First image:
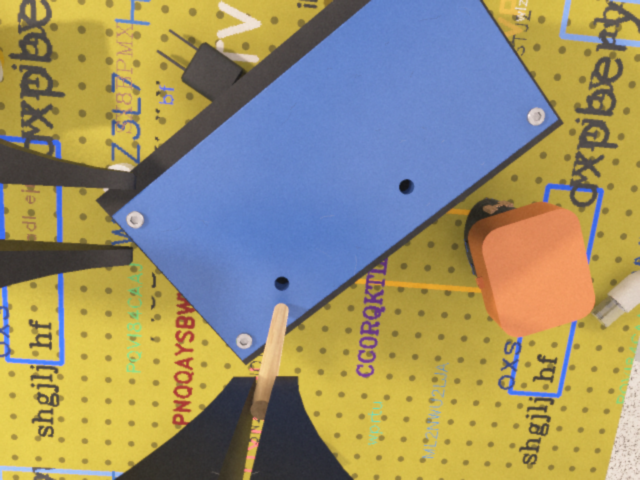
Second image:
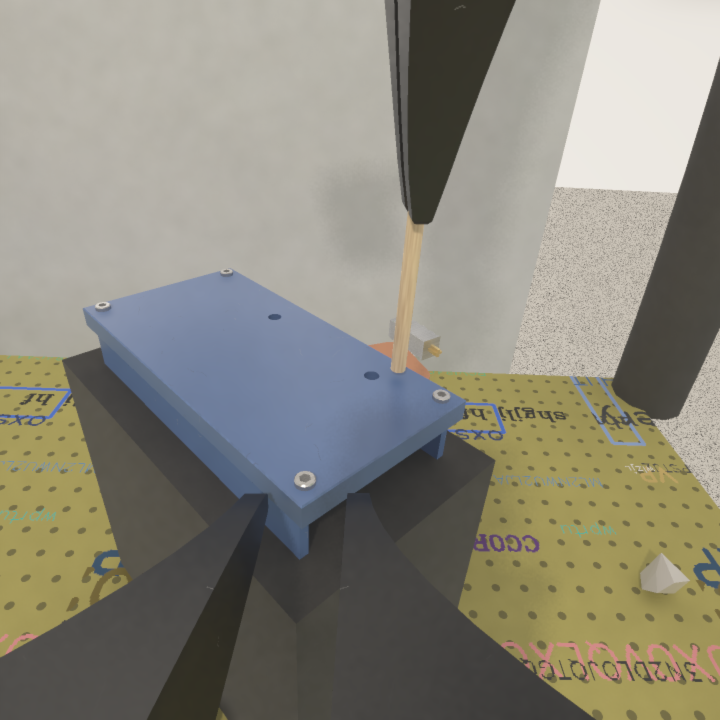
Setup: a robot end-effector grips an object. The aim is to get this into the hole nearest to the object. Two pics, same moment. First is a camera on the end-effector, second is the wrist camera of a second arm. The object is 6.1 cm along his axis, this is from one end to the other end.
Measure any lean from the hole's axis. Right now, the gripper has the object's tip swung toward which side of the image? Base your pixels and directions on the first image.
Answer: Right

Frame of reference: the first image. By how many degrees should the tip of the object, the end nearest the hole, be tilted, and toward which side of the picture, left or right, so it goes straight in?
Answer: 2° to the left

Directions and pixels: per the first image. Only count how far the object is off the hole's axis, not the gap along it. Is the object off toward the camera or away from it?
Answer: away

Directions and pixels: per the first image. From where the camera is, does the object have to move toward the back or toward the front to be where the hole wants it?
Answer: front
